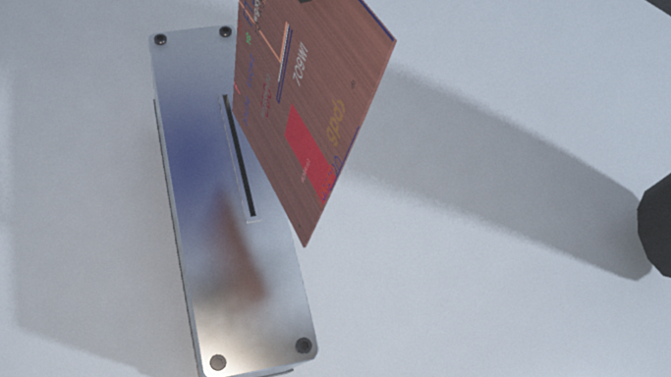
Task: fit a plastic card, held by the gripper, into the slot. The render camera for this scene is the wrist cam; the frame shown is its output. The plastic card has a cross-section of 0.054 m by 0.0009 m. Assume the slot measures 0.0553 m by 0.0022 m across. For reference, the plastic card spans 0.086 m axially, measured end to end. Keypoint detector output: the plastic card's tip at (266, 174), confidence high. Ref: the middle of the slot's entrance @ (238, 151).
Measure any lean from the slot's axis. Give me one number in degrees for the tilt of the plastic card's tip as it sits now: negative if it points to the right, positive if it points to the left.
-2°

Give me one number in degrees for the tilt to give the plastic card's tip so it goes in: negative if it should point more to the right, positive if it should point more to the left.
+2°

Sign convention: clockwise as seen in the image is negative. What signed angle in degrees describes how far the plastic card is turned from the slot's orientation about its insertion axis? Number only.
12

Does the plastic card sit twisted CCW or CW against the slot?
It sits twisted 12° CCW.

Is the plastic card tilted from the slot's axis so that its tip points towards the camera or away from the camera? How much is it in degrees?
3 degrees towards

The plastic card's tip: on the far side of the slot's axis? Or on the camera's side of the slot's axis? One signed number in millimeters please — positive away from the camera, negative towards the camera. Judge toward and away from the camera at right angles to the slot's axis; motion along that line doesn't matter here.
-22.6

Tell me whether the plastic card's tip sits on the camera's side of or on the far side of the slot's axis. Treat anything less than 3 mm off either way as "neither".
Camera's side
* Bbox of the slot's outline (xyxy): [222, 94, 256, 216]
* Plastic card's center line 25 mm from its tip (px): (275, 129)
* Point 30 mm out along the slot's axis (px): (245, 108)
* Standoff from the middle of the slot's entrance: 29.6 mm
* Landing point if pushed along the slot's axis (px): (256, 210)
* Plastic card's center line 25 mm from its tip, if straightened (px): (278, 134)
